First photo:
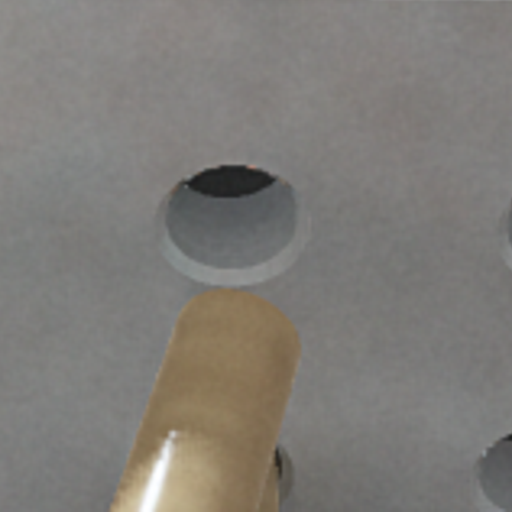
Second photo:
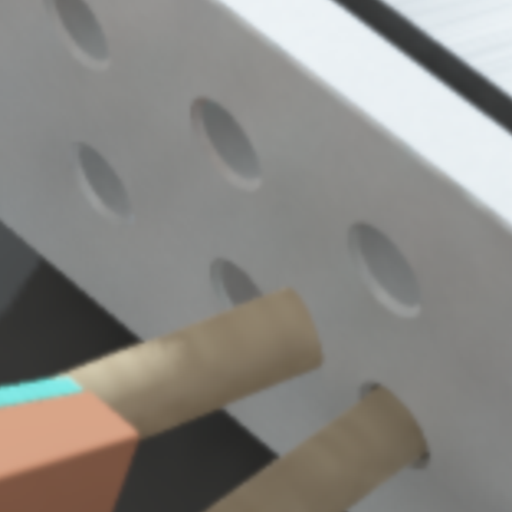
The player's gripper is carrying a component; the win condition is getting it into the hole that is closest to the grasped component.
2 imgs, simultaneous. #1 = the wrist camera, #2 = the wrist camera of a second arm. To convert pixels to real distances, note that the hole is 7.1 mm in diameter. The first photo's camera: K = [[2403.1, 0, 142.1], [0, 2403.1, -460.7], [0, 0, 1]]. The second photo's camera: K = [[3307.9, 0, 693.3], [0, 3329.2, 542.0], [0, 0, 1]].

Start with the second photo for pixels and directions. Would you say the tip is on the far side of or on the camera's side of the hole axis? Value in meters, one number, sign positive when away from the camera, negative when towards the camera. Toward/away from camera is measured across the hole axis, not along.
0.0000
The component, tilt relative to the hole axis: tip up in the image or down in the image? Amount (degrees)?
Down, 13°
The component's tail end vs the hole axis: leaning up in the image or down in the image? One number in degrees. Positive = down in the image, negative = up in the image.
-13
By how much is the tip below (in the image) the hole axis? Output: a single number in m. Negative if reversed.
0.0000
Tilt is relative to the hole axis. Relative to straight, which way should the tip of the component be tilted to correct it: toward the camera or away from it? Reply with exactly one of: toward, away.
away
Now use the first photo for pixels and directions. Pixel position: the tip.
[238, 340]
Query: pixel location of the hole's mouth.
[232, 226]
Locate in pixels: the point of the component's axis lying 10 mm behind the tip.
[190, 491]
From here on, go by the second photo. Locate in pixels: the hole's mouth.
[384, 270]
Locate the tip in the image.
[303, 327]
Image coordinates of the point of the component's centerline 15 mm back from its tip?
[116, 401]
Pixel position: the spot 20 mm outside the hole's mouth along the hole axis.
[179, 413]
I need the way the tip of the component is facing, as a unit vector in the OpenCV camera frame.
[0.86, -0.38, 0.34]
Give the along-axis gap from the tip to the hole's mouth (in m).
0.0081 m
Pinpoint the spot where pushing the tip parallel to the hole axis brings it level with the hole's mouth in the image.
[384, 270]
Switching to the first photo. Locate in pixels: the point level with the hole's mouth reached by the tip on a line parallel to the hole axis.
[232, 226]
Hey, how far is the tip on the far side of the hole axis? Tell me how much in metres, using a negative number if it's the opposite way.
0.0000
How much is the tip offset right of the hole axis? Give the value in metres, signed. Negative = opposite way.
0.0000
